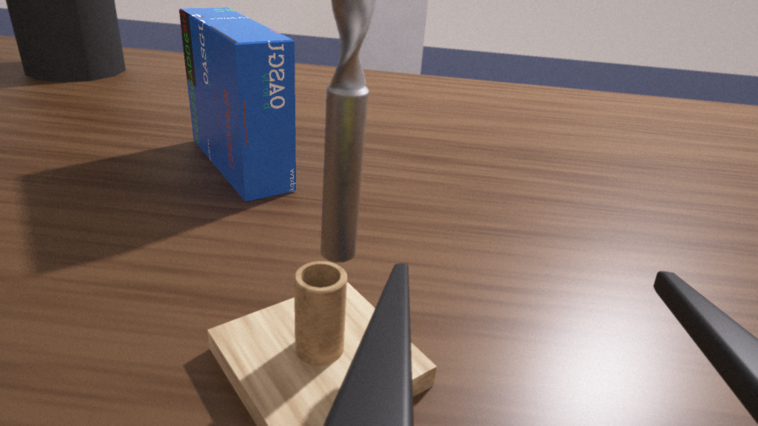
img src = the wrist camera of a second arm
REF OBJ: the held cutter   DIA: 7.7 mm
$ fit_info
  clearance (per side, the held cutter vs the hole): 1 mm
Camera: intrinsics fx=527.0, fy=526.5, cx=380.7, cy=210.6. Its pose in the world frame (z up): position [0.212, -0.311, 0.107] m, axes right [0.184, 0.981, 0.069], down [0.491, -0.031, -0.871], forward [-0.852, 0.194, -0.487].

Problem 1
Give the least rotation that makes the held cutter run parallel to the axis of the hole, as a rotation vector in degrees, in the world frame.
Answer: [1, -2, 0]

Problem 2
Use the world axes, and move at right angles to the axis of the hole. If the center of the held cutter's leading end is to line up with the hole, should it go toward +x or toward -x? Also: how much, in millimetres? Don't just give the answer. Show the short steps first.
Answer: Move to the right ≈ -3.8 mm, along [0.11, 0.99, 0.00]
Move further from the camera ≈ 7.8 mm, along [-0.99, 0.11, 0.00]
x: -3.8 × 0.11 + 7.8 × -0.99 = -8.1 mm
Final answer: -x, 8.1 mm

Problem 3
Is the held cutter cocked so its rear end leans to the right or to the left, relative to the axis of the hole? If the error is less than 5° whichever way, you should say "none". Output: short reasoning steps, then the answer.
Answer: Bottom at (337, 254)
30 mm back along its center line: (345, 127)
If it were straight, that would be at (342, 124)
The difference has a component of 3.0 px to the right
At about 5.26 px/mm, that's 3.0 / 5.26 = 0.6 mm
Its rear end leans asin(0.6 / 30) = 1° that way, so its bottom points to the left
Final answer: none

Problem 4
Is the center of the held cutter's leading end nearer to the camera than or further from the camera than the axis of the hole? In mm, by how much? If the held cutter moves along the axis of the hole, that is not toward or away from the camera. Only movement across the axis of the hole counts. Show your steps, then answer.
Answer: Bottom at (337, 254), hole at (320, 275)
Gap along the axis ≈ 11.4 mm
Pushed straight in, it lands at (336, 295)
Its miss has a component of 20.2 px nearer to the camera
Scale that way ≈ 2.6 px/mm
Offset = 20.2 / 2.6 = 7.8 mm
Final answer: nearer, 7.8 mm

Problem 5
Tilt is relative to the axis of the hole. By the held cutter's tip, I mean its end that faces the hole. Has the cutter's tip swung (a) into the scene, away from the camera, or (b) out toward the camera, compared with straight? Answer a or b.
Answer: a

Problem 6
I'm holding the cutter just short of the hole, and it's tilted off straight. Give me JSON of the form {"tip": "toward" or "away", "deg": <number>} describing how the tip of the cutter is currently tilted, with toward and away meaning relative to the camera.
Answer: {"tip": "away", "deg": 2}

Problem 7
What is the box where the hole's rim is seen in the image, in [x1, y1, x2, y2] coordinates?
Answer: [300, 263, 340, 287]

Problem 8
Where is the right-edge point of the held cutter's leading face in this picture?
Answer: (351, 255)

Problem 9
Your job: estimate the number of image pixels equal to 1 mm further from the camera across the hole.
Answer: 2.5

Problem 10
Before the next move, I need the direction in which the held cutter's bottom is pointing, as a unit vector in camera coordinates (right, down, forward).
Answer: [-0.09, 0.85, 0.52]

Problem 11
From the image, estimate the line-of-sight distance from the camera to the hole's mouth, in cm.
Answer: 12.9 cm
